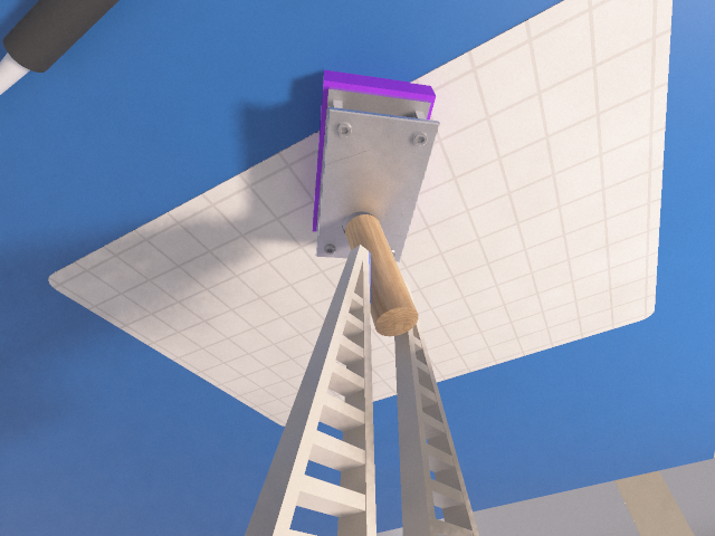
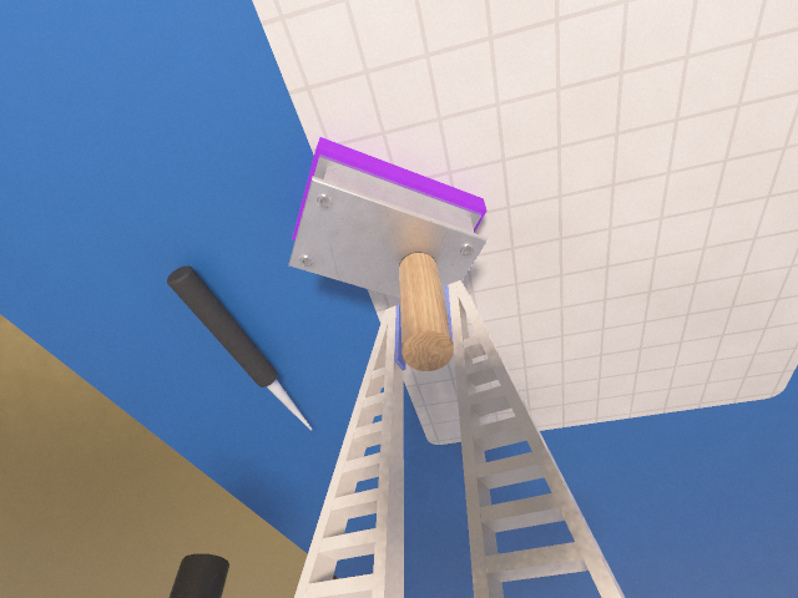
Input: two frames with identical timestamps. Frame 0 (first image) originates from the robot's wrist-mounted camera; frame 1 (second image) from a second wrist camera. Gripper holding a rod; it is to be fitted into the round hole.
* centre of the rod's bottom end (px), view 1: [362, 229]
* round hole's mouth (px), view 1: [360, 226]
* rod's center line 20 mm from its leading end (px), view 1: [375, 262]
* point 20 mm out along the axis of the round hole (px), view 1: [363, 260]
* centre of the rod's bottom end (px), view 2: [418, 270]
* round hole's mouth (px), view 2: [418, 268]
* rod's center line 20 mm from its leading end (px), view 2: [421, 298]
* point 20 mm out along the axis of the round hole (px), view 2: [419, 304]
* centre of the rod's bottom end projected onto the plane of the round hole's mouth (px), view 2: [418, 266]
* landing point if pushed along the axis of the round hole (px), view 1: [362, 225]
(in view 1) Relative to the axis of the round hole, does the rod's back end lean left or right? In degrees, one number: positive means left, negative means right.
-9
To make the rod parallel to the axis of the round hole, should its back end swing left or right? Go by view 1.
left
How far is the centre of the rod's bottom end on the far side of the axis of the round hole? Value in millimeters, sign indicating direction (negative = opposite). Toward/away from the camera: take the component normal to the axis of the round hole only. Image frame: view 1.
-0.2
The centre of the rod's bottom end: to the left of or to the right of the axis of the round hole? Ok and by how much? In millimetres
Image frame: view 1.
0.7 mm right
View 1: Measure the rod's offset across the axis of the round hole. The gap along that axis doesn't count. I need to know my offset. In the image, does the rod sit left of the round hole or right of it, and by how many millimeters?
Right of it, 0.7 mm
